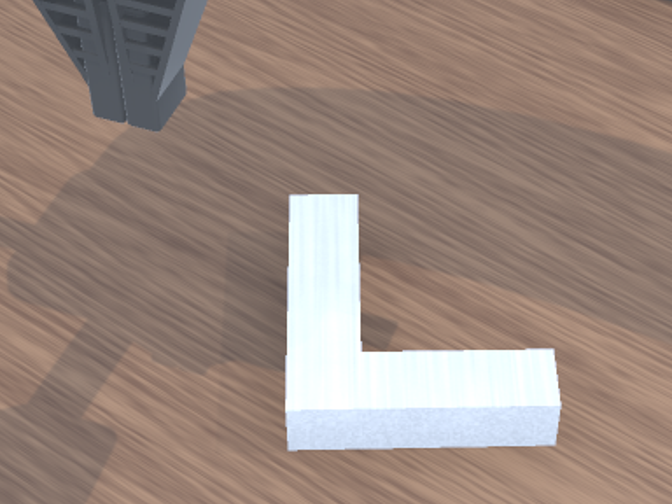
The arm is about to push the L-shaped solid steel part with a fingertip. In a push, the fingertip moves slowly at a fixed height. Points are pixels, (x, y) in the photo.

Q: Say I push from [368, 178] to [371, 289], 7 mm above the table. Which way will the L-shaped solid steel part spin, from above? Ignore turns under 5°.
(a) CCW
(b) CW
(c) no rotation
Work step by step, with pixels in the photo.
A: In the photo, it goes mostly down.
The center of mass is at [375, 347]. Projected to the push's height, it's at [375, 352].
The push's line passes through the center of mass.
Pushing down, through the center of mass, slides it with almost no turn.
Answer: c
